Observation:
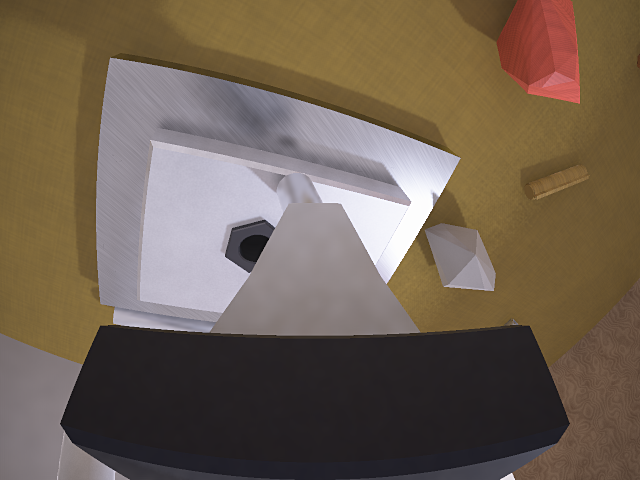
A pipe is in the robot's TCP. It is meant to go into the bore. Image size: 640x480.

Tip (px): (295, 189)
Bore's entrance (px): (256, 249)
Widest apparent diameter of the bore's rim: 34 px
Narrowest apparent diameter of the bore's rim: 27 px
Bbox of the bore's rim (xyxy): [239, 235, 273, 262]
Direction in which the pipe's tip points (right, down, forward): [-0.25, -0.59, 0.77]
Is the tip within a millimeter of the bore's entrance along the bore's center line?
Yes
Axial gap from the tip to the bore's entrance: 0.5 mm
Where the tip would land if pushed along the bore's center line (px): (294, 188)
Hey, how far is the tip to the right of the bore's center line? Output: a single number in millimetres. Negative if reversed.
18.2
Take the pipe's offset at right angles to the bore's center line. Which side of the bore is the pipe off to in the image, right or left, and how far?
Right, 18.2 mm
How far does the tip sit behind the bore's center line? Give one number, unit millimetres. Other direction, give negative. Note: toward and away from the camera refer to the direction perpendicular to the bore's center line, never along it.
-24.2
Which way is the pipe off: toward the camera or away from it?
Toward the camera, 24.2 mm.
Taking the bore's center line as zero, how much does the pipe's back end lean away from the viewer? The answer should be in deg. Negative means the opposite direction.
0
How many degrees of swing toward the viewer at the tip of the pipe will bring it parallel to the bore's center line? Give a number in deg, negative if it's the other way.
0
